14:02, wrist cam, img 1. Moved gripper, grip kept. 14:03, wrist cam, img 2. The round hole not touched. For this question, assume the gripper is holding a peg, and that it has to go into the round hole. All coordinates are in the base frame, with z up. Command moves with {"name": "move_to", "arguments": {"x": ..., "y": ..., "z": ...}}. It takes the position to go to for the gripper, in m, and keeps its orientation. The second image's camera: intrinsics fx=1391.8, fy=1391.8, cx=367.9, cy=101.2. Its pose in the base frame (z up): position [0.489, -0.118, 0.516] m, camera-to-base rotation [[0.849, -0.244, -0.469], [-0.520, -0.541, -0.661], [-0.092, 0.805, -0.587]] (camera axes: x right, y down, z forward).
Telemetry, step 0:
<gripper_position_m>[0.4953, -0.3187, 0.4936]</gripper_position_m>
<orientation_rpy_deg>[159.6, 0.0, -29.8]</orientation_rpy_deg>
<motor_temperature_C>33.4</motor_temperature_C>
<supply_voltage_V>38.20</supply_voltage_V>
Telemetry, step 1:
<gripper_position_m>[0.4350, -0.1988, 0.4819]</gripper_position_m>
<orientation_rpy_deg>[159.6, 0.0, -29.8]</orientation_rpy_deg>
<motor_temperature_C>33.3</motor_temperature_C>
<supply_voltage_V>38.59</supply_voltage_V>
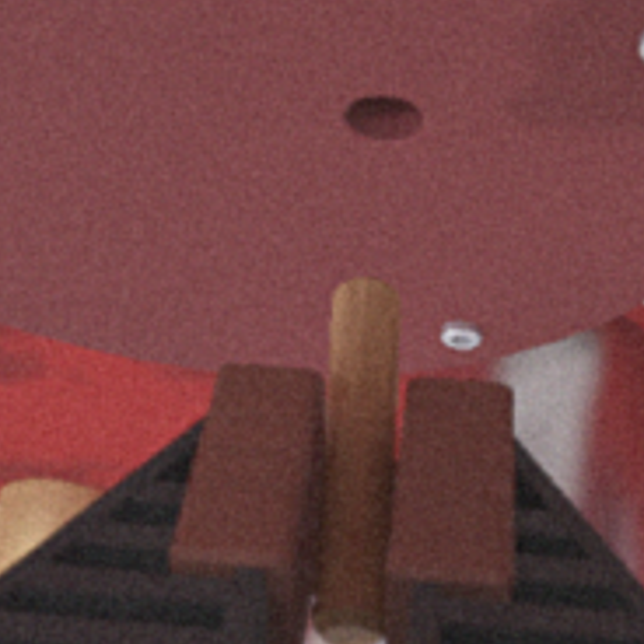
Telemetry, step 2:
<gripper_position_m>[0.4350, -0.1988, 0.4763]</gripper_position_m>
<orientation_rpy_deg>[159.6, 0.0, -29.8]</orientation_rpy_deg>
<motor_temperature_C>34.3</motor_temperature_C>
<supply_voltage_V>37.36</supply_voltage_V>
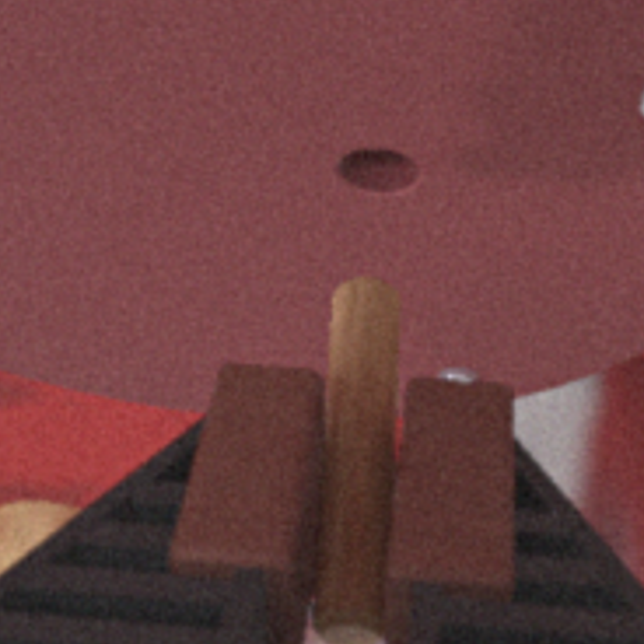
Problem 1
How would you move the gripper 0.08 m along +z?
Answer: {"name": "move_to", "arguments": {"x": 0.4350, "y": -0.1988, "z": 0.5563}}
